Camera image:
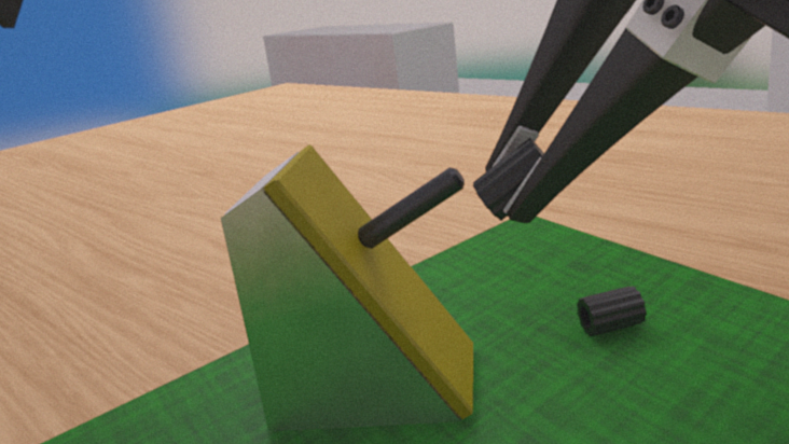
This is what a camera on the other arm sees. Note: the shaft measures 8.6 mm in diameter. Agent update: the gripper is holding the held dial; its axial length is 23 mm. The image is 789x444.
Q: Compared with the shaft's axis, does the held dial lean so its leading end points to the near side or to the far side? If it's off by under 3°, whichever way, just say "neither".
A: neither

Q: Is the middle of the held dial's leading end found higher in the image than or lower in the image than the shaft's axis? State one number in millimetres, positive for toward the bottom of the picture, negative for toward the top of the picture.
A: +12.0

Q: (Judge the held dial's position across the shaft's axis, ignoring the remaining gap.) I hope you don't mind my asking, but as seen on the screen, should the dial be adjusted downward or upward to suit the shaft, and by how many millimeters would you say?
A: Upward, 12.0 mm

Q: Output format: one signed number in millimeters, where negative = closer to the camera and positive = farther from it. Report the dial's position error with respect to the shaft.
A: -3.9

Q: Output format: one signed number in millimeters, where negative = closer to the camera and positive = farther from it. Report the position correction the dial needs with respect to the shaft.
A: 3.9

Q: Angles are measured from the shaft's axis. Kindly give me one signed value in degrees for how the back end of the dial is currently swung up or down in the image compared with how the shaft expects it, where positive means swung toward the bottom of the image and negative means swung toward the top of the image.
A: -4.6°

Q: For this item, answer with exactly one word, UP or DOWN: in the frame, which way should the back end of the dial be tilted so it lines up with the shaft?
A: DOWN
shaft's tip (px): [460, 175]
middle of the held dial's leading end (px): [487, 201]
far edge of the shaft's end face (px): [461, 174]
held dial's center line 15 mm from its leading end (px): [524, 173]
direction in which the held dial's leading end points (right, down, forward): [-0.77, 0.62, 0.17]
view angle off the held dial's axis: 78.7°

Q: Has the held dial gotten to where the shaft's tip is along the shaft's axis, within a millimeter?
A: no
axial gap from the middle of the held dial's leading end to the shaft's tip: 3.8 mm
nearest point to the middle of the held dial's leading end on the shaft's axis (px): [469, 169]
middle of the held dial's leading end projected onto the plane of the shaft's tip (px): [477, 207]
